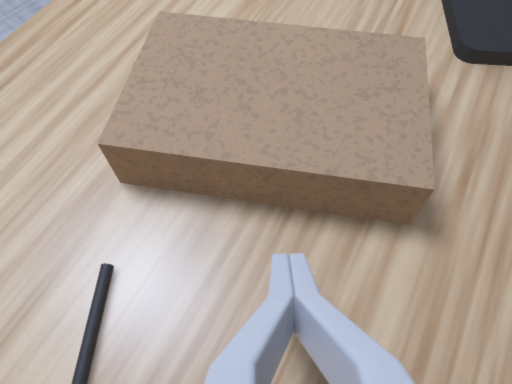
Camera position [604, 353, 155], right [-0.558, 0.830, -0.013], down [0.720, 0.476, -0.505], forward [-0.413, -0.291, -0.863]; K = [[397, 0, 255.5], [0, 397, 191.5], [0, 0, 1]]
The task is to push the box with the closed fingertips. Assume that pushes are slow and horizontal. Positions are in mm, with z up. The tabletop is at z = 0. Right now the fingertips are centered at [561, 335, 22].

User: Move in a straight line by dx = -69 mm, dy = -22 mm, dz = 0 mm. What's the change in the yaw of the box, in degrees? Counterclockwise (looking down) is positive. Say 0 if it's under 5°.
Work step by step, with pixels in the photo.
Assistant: The push goes from [288, 272] to [328, 118].
In the photo, it goes mostly up.
The center of mass is at [274, 109]. Projected to the push's height, it's at [274, 97].
The push's line passes right of the center of mass.
Pushing up, right of the center of mass, turns it counterclockwise.
Answer: 22

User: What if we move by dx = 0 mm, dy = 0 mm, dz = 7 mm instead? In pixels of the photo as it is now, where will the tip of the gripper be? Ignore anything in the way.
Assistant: [289, 265]

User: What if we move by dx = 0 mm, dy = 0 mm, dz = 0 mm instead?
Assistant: [287, 271]
